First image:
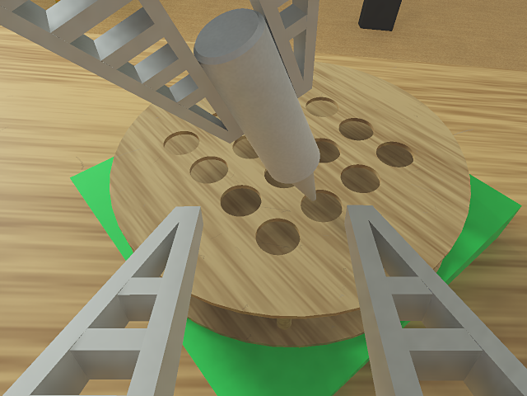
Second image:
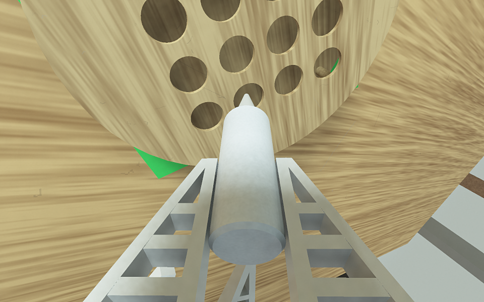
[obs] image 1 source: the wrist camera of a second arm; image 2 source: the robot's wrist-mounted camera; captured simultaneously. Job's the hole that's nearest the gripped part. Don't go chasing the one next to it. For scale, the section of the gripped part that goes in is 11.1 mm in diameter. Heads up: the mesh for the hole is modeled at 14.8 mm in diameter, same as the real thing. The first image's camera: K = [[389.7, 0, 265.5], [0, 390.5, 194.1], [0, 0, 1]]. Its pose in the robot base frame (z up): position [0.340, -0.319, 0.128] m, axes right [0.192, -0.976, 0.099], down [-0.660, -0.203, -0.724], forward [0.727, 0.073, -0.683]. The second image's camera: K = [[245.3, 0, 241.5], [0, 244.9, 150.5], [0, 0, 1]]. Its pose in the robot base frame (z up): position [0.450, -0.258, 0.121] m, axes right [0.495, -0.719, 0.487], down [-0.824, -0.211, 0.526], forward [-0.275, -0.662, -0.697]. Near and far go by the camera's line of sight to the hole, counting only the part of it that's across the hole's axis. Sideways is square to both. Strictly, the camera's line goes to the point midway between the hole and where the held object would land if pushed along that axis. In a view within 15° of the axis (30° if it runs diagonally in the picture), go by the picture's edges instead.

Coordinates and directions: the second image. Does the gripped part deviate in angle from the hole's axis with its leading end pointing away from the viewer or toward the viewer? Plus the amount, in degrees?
away, 14 degrees
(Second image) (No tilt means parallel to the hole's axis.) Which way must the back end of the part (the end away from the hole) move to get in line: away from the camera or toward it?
Away from the camera
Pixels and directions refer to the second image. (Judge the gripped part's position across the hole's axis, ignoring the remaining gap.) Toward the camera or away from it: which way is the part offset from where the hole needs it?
Toward
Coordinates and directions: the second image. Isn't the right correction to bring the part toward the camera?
No
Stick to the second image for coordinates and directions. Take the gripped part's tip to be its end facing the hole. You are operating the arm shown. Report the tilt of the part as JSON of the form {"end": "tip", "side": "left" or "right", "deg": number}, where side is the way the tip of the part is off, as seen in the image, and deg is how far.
{"end": "tip", "side": "right", "deg": 17}
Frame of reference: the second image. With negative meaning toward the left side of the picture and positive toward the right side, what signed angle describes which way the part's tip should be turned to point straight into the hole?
-17°
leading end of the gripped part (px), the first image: (313,198)
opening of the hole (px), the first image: (321,205)
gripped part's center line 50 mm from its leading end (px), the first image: (261,99)
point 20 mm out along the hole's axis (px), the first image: (327,164)
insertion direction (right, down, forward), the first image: [0.02, 0.66, 0.75]
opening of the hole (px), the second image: (249,98)
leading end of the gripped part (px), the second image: (246,96)
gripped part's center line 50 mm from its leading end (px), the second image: (246,179)
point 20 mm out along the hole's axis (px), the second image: (268,121)
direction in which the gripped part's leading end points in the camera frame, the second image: [0.01, -0.63, 0.77]
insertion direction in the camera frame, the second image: [-0.36, -0.60, 0.72]
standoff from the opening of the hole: 2 mm
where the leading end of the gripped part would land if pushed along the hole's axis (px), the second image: (244,94)
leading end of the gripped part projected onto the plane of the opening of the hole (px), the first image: (312,202)
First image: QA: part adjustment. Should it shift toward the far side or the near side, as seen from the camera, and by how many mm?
Near side, 1 mm
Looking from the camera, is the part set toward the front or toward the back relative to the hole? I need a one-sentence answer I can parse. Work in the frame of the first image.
It is set toward the back.
